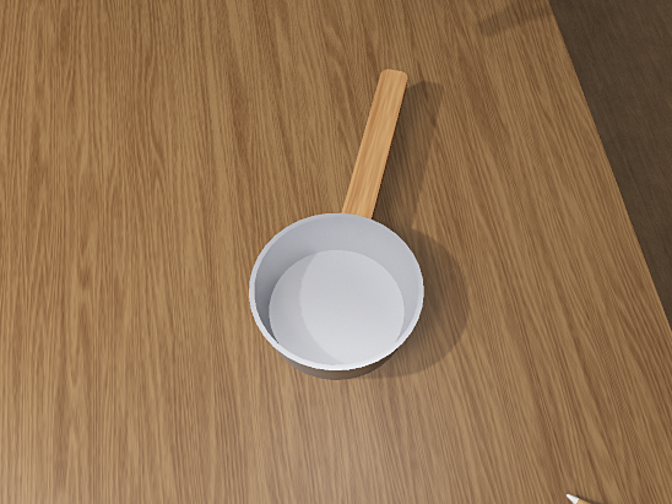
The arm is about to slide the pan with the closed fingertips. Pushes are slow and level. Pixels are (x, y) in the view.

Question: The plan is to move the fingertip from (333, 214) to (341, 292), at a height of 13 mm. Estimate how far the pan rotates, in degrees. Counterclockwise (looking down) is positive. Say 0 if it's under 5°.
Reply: 0

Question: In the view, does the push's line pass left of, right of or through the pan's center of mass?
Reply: Through it

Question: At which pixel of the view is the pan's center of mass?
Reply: (341, 285)

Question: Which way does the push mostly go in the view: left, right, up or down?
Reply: down
